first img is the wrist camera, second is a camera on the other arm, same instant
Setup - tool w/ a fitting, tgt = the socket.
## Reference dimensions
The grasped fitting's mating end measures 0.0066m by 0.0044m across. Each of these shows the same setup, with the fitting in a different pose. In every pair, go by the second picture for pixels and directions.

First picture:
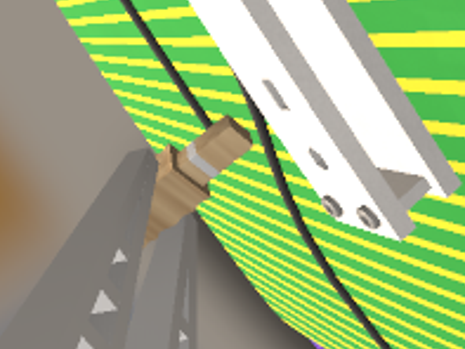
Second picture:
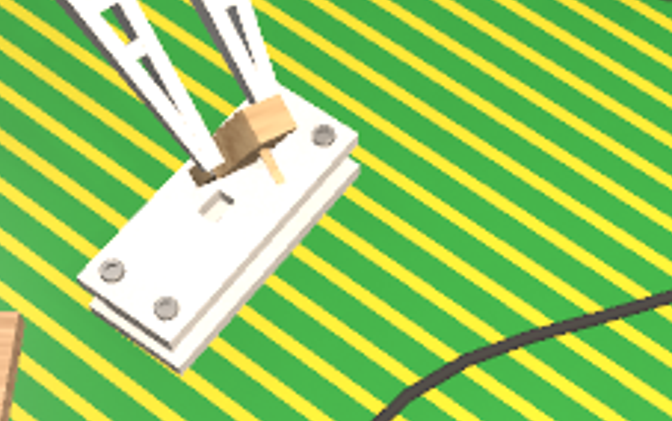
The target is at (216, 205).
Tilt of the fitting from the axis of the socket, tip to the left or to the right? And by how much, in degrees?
Left, 26 degrees
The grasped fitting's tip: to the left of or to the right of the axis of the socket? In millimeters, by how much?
Left, 1 mm
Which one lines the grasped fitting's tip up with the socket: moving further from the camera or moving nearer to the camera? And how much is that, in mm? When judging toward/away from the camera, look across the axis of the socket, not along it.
Nearer, 2 mm
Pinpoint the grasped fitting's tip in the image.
(204, 174)
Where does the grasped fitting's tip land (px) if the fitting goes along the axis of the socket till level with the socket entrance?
(210, 198)
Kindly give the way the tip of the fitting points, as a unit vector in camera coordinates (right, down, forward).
[-0.52, 0.20, 0.83]

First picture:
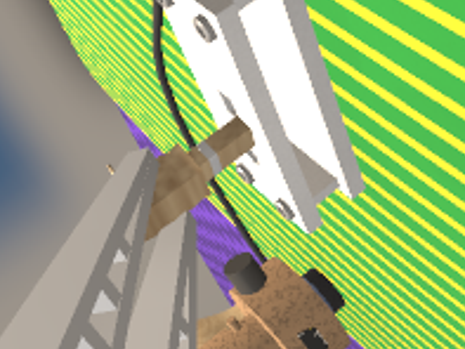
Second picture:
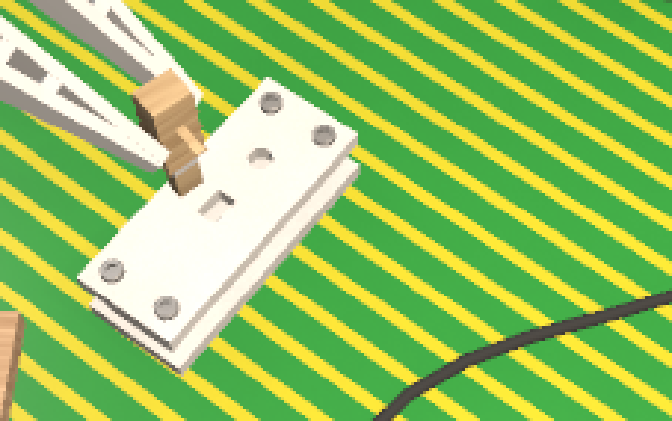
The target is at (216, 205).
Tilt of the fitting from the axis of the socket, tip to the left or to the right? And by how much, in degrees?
0 degrees
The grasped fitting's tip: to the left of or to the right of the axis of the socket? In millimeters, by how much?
Left, 5 mm
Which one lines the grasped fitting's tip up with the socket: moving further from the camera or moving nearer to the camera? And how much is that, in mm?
Nearer, 6 mm
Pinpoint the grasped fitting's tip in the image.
(186, 183)
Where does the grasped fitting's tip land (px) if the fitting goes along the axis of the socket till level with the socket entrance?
(187, 187)
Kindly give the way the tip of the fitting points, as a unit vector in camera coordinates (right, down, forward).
[-0.01, 0.42, 0.91]

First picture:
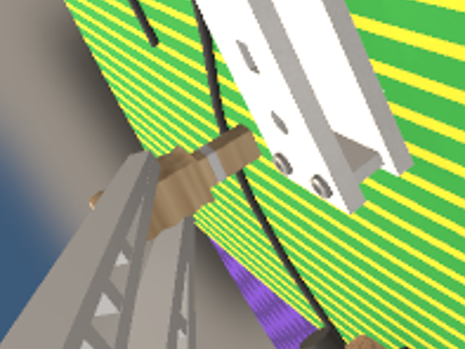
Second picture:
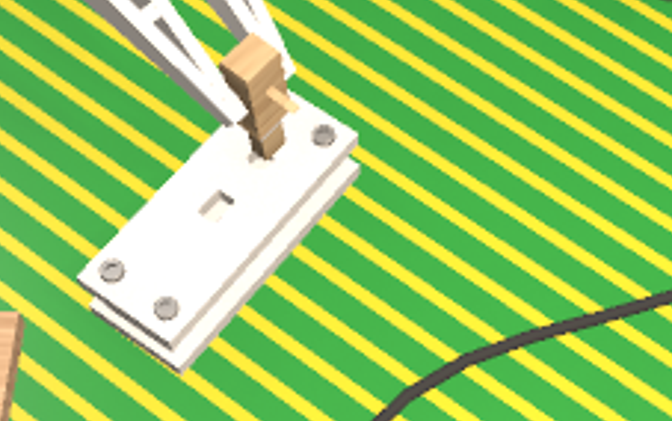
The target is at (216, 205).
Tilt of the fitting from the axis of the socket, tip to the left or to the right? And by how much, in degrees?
Right, 2 degrees
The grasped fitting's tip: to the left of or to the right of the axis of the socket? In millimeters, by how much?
Right, 14 mm
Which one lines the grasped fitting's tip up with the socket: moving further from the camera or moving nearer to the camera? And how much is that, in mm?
Nearer, 9 mm
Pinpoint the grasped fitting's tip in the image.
(269, 146)
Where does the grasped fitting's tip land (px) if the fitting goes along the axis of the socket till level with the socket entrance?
(271, 161)
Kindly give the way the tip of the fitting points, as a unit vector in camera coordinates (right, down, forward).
[0.01, 0.37, 0.93]

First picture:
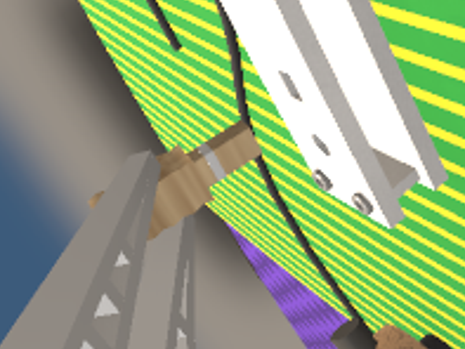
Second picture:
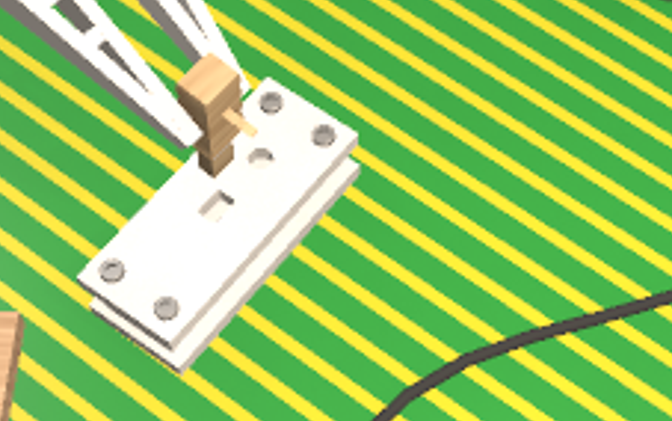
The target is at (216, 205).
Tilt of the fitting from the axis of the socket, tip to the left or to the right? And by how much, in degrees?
Left, 3 degrees
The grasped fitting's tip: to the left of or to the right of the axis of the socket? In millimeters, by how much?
Right, 2 mm
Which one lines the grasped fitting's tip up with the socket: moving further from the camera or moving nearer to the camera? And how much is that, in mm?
Nearer, 3 mm
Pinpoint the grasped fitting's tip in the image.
(216, 163)
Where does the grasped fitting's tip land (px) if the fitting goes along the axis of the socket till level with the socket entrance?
(223, 193)
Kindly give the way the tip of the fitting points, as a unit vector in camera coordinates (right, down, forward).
[-0.09, 0.34, 0.94]

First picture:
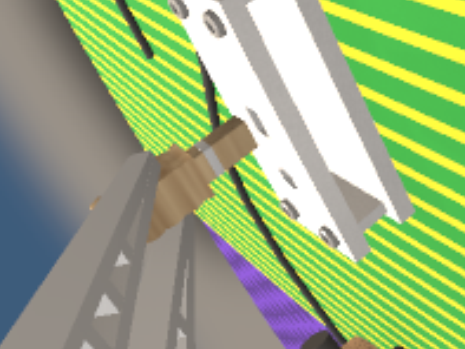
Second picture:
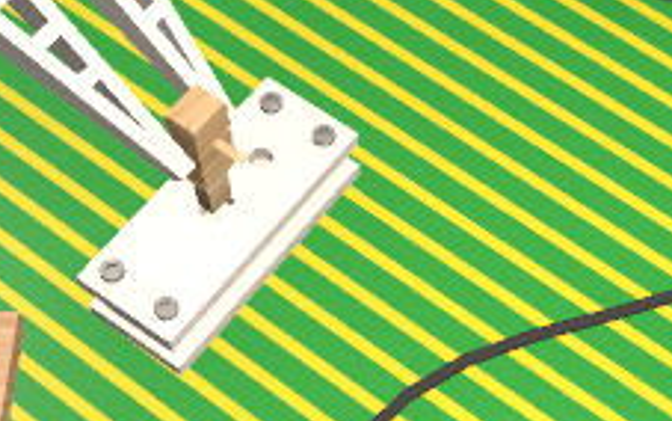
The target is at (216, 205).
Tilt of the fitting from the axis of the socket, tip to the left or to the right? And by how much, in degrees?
0 degrees
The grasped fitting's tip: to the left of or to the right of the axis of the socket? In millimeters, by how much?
0 mm
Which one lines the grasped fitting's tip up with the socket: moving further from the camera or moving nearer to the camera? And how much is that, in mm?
0 mm
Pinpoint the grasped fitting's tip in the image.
(215, 199)
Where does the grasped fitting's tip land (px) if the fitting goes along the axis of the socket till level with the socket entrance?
(216, 205)
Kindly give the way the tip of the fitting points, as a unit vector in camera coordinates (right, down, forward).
[-0.02, 0.42, 0.91]
